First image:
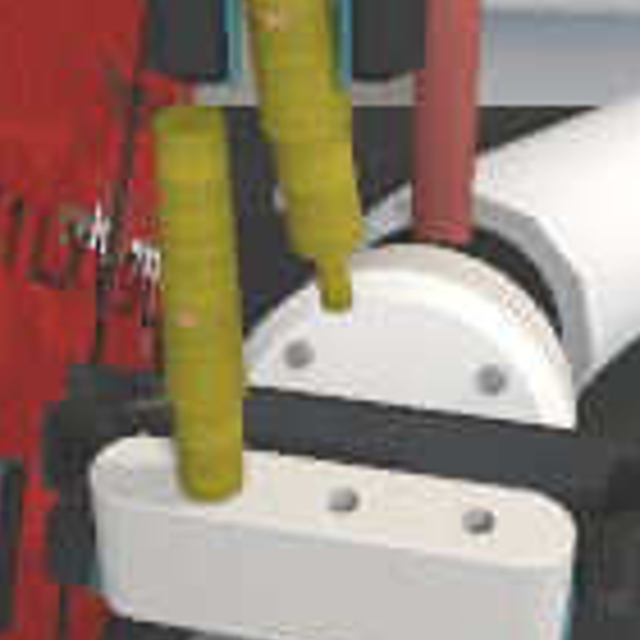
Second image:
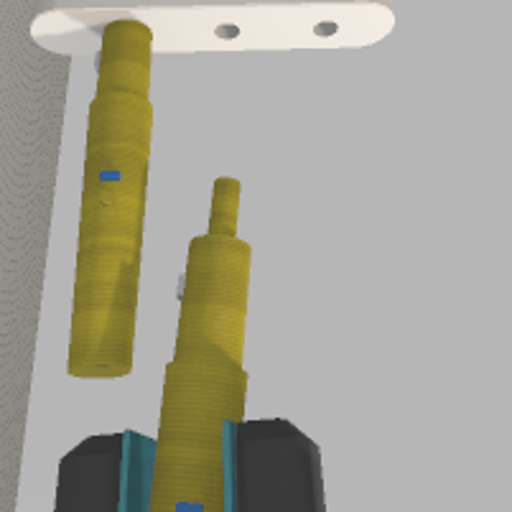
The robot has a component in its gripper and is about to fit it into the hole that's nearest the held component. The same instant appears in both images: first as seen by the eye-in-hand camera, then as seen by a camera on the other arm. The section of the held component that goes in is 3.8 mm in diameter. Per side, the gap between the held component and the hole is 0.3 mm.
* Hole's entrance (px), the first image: [342, 500]
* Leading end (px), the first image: [338, 304]
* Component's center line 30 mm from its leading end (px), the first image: [298, 64]
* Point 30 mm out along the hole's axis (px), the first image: [342, 298]
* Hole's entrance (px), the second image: [227, 31]
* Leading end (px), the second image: [227, 182]
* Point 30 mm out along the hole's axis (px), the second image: [233, 200]
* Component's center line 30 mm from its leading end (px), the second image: [199, 435]
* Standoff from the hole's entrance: 28.0 mm
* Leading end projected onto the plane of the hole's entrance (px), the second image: [222, 25]
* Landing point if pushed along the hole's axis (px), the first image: [338, 490]
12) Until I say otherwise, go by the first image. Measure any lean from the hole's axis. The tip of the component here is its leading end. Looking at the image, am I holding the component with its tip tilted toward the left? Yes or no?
No
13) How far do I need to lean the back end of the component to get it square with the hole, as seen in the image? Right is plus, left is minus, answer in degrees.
7.8°
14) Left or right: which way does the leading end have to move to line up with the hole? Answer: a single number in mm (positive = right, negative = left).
+0.5
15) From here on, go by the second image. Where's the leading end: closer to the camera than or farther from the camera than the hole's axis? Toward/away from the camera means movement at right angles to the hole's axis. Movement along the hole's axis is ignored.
Closer
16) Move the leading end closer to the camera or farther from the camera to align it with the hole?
Farther
